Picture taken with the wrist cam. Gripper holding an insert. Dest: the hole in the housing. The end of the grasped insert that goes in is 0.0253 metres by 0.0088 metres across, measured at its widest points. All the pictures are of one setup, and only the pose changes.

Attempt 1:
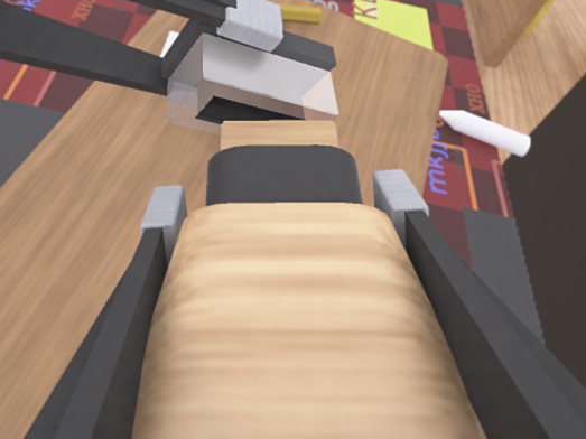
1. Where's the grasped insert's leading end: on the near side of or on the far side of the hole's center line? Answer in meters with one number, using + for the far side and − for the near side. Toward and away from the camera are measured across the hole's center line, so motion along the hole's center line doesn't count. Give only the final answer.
-0.0119
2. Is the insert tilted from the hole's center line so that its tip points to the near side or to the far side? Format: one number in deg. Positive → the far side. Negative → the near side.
4
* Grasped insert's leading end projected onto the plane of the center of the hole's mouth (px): (273, 91)

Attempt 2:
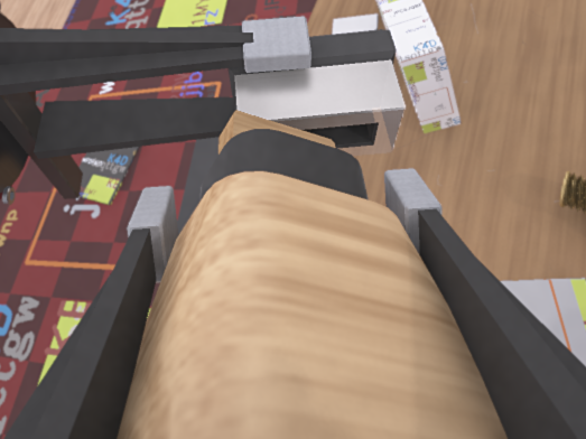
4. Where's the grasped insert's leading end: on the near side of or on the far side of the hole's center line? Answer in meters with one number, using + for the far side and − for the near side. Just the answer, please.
-0.0096
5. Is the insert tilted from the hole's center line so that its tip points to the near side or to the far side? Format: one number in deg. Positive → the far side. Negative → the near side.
14
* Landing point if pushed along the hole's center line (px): (275, 125)

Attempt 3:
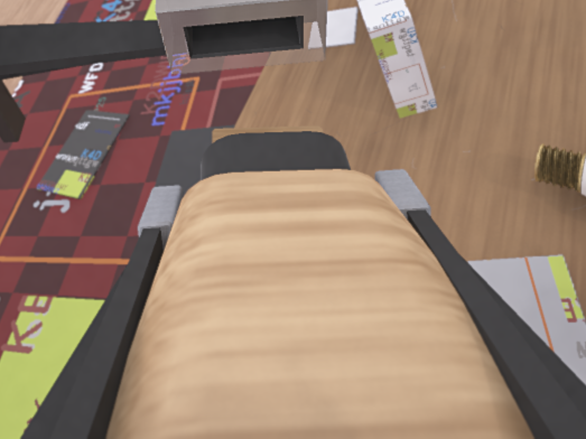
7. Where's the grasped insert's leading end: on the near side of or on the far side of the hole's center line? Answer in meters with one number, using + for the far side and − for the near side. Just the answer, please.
0.0164
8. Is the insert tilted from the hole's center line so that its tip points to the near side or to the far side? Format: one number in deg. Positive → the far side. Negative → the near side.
14
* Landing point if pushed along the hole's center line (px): (260, 80)
